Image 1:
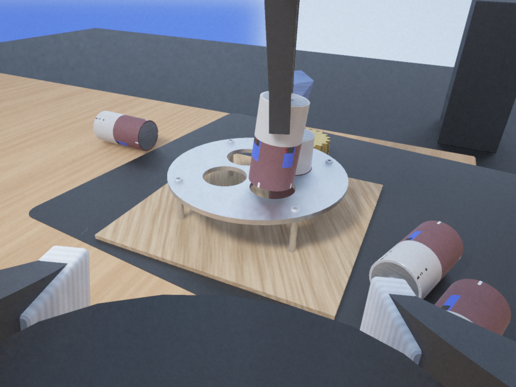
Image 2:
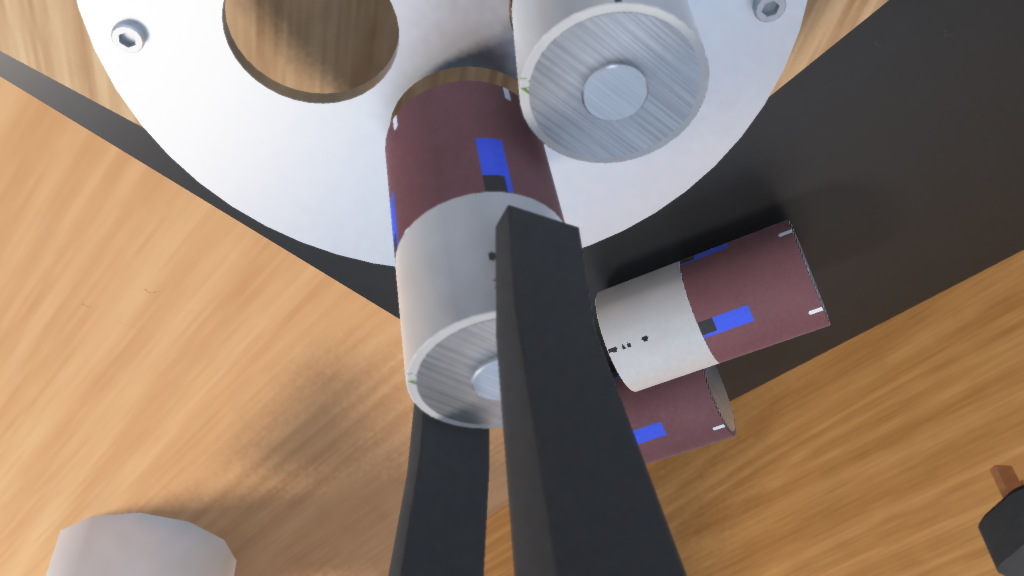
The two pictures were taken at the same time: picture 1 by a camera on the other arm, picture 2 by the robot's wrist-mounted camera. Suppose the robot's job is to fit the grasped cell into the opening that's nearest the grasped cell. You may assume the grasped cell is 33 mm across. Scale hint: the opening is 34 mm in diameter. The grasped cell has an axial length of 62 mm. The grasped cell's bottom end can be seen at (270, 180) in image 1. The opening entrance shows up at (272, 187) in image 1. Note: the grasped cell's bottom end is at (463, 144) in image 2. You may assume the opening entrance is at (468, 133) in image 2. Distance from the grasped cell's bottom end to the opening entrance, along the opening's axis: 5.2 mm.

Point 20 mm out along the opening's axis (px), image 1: (274, 162)
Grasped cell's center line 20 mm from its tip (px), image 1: (275, 155)
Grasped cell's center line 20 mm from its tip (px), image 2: (474, 208)
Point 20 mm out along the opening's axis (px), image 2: (469, 194)
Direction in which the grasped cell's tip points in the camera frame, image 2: [-0.15, -0.74, 0.66]
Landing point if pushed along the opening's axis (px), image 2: (462, 129)
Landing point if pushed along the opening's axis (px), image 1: (270, 186)

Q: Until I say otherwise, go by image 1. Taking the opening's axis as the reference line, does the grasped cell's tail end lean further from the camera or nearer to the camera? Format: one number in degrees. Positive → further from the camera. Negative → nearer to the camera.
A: 1

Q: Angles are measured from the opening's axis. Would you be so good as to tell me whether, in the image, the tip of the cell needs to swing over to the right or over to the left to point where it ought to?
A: It needs to swing 6° over to the right.

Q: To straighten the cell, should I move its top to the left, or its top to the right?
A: Top to the left

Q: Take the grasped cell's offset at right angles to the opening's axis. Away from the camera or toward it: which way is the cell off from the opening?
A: away

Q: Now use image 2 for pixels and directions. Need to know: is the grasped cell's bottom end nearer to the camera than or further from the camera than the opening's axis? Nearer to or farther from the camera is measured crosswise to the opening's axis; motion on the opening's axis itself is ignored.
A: Nearer
